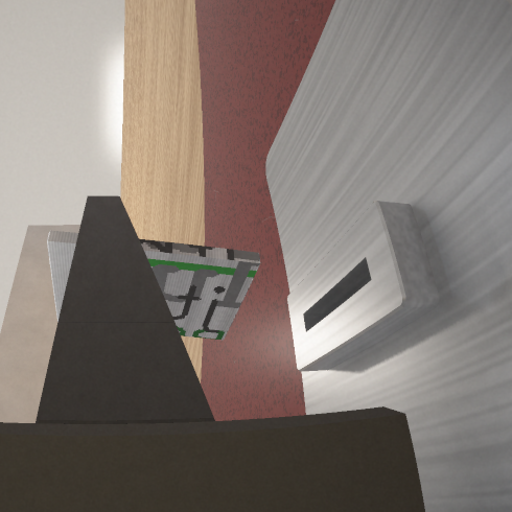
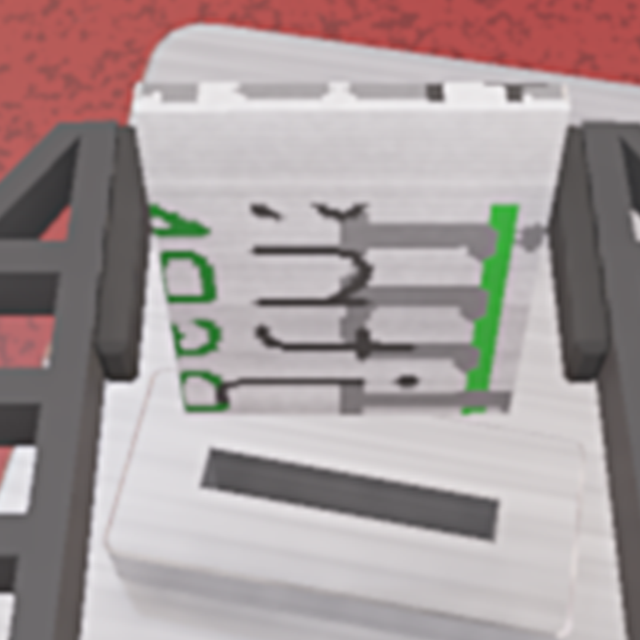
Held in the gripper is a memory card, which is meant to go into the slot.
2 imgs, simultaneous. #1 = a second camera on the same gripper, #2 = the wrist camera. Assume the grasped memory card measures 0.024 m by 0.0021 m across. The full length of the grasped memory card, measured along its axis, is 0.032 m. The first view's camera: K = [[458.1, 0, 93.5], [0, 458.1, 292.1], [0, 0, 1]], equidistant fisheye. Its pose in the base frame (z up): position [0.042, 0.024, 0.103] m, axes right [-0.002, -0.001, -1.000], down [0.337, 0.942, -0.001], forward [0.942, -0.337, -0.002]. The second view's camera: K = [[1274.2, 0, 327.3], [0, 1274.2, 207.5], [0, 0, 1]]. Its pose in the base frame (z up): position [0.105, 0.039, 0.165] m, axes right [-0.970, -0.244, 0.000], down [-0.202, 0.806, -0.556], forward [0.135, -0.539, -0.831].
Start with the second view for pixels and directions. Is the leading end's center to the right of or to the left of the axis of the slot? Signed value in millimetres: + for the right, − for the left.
0

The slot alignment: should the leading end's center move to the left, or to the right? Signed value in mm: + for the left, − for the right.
0

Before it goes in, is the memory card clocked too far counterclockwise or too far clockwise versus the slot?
counterclockwise

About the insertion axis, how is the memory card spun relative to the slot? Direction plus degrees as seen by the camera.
CCW 11°

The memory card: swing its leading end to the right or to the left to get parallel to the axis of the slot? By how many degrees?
0°

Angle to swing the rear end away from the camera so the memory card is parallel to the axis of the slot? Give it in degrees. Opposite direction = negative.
-7

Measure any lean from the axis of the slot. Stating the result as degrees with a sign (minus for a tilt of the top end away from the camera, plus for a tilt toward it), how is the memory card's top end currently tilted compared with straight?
-7°

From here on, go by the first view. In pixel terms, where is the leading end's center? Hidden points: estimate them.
(240, 301)

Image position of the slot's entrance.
(333, 299)

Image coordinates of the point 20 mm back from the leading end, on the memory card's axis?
(124, 289)

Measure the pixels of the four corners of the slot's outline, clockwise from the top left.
(303, 313), (365, 256), (371, 279), (305, 332)

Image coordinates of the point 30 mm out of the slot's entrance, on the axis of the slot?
(173, 299)

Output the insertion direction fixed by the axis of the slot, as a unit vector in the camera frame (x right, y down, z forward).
[1.00, 0.00, 0.00]

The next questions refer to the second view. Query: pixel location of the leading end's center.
(346, 404)

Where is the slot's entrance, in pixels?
(349, 493)

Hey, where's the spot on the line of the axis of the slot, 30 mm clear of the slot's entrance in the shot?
(355, 327)

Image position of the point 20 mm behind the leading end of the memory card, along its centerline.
(349, 232)

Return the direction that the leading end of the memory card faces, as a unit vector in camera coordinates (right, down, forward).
[0.00, 0.66, 0.75]

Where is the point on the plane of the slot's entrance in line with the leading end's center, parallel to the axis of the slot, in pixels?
(344, 494)

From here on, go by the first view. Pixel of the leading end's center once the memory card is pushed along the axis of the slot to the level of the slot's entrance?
(332, 301)

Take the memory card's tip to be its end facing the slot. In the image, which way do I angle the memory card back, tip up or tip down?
Tip up

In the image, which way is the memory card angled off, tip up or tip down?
Tip down
